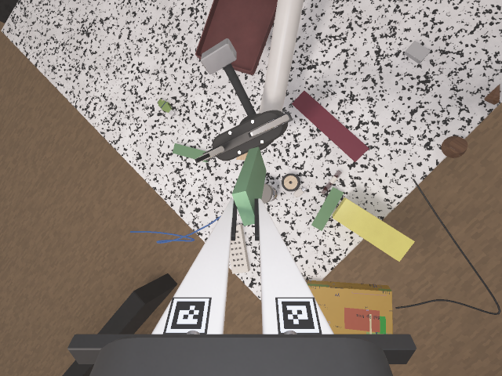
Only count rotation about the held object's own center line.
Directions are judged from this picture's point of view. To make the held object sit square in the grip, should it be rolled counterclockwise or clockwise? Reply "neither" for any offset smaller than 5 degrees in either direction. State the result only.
clockwise
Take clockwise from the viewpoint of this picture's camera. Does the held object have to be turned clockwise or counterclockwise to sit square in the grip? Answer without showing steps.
clockwise
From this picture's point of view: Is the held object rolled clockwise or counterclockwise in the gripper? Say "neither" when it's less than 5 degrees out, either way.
counterclockwise
